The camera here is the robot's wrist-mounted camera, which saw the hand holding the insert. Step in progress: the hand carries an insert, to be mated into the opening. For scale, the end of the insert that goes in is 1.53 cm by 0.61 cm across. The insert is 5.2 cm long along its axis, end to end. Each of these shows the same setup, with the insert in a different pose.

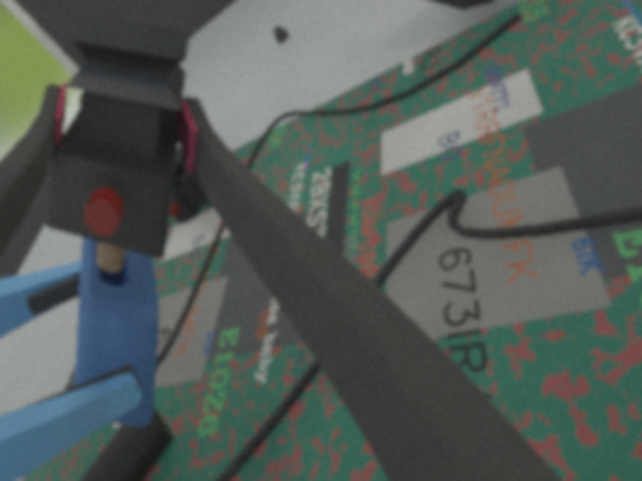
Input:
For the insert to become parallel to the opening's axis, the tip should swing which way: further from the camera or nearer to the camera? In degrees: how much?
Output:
0°
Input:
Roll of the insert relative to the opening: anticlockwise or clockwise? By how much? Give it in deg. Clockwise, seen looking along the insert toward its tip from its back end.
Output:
11° clockwise
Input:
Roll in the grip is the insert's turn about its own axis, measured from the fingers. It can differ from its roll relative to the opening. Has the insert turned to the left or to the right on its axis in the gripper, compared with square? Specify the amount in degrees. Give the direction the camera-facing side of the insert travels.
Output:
11° left
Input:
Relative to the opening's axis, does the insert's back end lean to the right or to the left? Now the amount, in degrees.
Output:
2° right
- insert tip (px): (113, 250)
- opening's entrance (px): (113, 260)
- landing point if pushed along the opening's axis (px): (111, 271)

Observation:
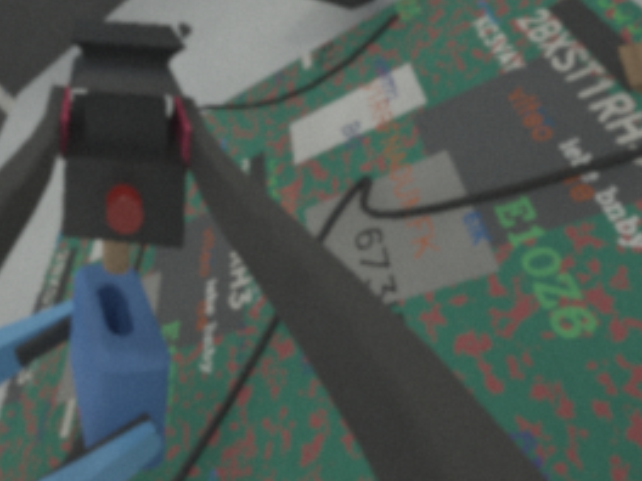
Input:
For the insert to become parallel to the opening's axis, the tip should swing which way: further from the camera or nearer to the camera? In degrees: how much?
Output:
4° further
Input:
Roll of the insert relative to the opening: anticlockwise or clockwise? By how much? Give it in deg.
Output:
13° clockwise
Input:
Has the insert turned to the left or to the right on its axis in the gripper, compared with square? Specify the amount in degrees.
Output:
0°
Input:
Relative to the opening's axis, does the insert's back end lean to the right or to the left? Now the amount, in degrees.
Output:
1° left
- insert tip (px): (115, 254)
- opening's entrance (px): (115, 307)
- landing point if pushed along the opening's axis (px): (110, 330)

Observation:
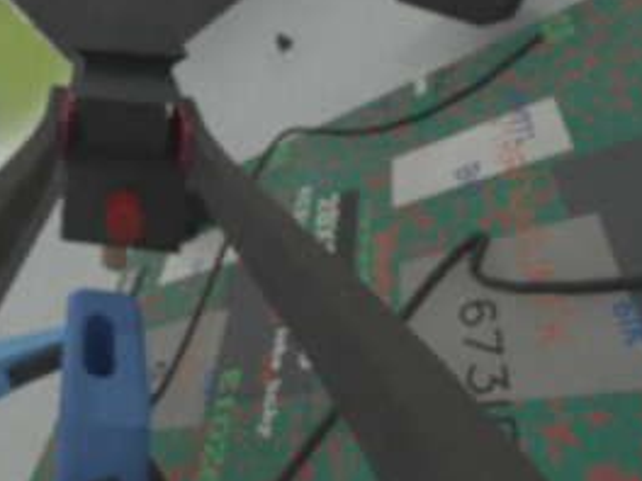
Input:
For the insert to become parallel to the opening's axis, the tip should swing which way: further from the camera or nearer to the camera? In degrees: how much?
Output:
0°
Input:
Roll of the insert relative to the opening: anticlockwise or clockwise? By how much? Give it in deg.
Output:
0°
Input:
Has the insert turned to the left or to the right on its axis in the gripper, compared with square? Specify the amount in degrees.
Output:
0°
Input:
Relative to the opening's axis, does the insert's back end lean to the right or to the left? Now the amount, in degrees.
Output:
0°
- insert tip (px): (113, 250)
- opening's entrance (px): (99, 341)
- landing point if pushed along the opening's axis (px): (110, 296)

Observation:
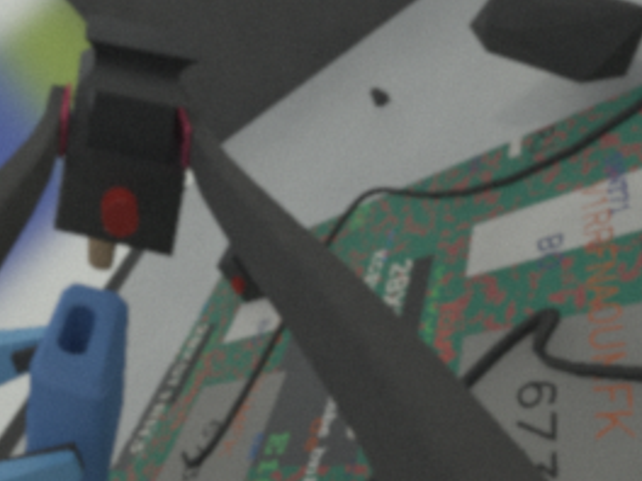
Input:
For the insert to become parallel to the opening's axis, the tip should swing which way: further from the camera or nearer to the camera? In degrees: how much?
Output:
2° nearer
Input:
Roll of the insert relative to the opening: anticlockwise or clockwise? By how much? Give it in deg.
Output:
12° anticlockwise
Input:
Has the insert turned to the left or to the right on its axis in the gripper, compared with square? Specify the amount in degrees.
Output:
0°
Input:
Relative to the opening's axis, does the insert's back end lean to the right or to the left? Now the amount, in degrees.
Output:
6° right
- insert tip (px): (99, 250)
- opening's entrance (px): (78, 326)
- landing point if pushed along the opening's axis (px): (95, 330)

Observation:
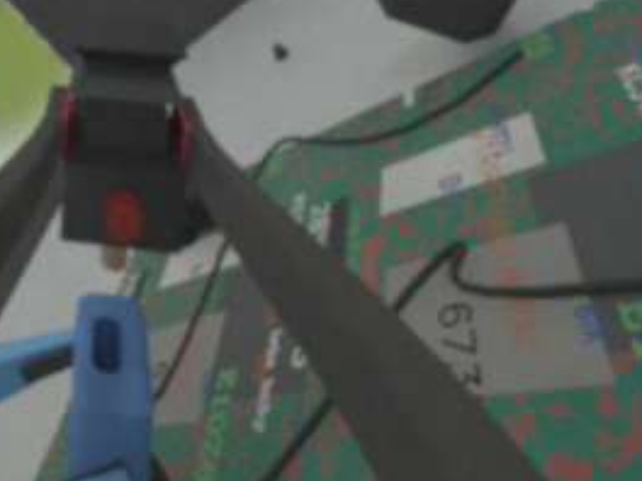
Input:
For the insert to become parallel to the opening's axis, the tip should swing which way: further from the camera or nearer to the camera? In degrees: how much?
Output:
0°
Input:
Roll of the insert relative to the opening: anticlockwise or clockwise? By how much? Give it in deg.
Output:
0°
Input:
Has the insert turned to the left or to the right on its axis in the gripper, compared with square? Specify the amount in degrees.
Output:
0°
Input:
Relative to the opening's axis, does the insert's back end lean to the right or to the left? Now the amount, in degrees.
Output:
0°
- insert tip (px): (113, 250)
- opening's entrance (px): (107, 341)
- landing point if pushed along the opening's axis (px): (107, 341)

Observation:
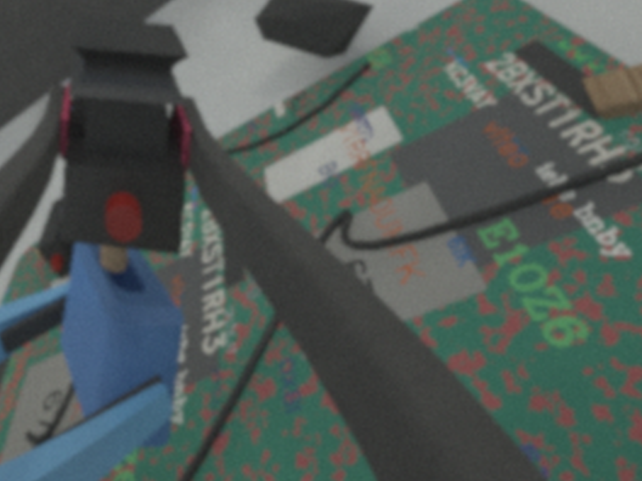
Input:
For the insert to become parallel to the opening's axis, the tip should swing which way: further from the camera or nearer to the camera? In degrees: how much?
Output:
10° nearer
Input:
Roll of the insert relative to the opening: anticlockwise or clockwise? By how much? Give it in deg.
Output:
16° clockwise
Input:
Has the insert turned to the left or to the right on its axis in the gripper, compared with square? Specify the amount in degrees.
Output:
0°
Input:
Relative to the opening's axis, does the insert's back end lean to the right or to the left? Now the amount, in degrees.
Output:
4° left
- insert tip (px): (113, 250)
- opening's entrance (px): (122, 270)
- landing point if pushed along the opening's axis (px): (110, 265)

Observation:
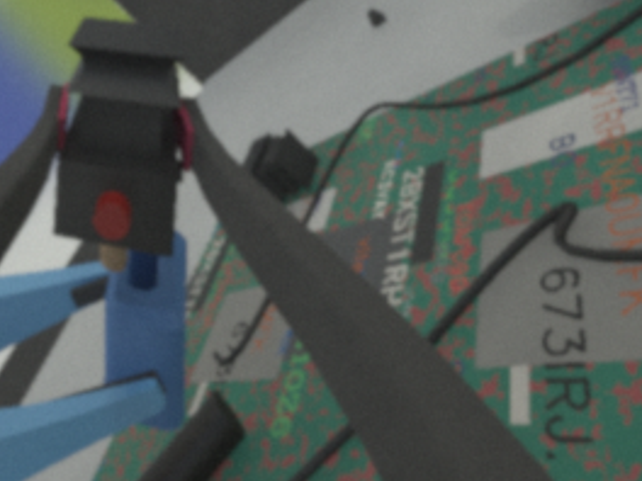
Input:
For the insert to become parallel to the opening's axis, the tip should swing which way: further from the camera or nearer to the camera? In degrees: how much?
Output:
2° further
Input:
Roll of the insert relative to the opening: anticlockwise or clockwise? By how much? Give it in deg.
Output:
3° anticlockwise
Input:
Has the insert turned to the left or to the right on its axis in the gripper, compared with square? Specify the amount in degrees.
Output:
6° left
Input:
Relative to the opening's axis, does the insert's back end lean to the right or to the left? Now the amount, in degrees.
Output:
3° right
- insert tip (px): (115, 250)
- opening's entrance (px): (143, 263)
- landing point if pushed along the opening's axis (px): (114, 270)

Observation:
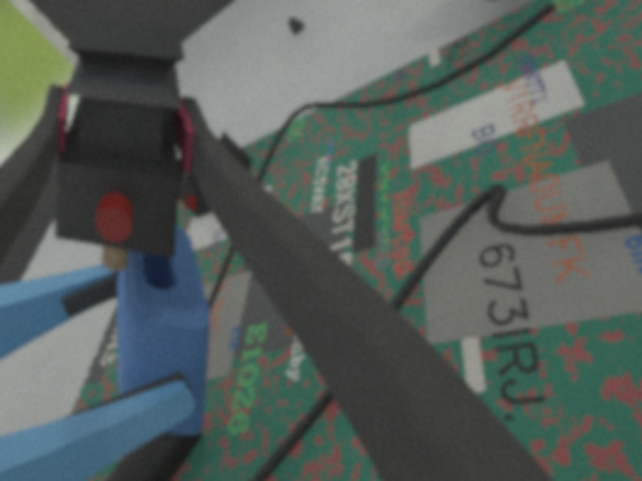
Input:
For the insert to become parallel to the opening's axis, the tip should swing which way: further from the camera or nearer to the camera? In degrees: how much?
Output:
1° nearer
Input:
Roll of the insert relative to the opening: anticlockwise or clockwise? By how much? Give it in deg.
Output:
5° clockwise
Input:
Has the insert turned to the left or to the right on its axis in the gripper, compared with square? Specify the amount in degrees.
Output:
5° left
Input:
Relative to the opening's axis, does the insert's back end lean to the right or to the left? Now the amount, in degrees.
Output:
0°
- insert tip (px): (115, 249)
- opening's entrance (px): (157, 262)
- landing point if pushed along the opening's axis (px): (115, 253)
